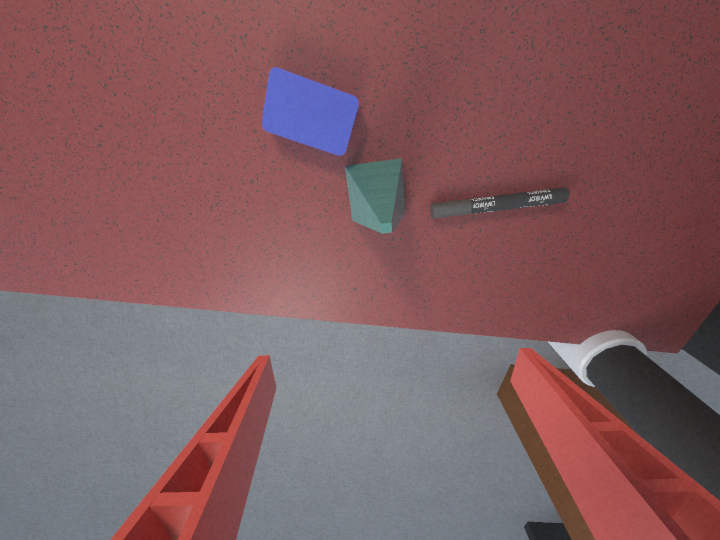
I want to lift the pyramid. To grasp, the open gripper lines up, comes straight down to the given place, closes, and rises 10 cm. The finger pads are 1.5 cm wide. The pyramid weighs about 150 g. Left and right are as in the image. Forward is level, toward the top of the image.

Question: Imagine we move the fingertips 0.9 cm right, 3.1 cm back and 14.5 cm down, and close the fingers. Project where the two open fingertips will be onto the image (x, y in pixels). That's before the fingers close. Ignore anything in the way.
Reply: (333, 264) and (431, 262)

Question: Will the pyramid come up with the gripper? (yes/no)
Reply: no

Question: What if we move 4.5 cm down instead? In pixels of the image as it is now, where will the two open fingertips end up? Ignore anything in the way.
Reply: (297, 298) and (468, 293)

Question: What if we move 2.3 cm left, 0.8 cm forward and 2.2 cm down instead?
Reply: (223, 314) and (432, 308)

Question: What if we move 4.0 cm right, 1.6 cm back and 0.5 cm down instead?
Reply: (388, 393) and (603, 387)

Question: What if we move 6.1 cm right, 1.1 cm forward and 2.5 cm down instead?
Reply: (441, 302) and (645, 296)

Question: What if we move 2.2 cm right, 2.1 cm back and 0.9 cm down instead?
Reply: (343, 394) and (547, 388)

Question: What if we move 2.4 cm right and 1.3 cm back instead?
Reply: (347, 399) and (574, 392)

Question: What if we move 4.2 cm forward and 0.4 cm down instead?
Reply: (257, 249) and (542, 241)
